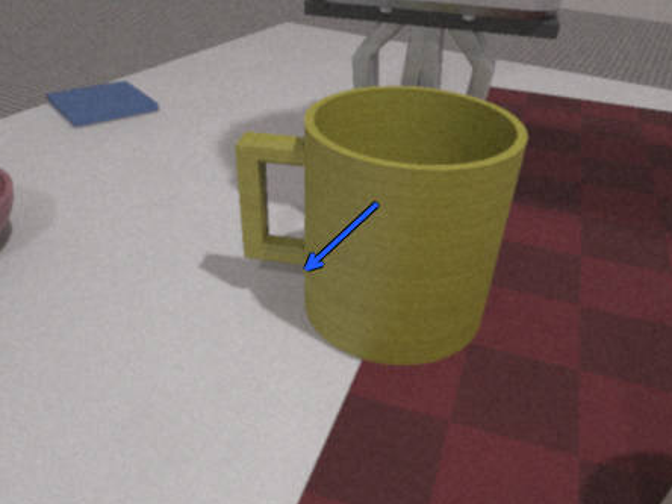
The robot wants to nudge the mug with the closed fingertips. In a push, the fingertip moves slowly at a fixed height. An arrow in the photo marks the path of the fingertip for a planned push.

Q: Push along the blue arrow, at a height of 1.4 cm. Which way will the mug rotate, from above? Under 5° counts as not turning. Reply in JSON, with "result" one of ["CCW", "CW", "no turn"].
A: {"result": "CCW"}
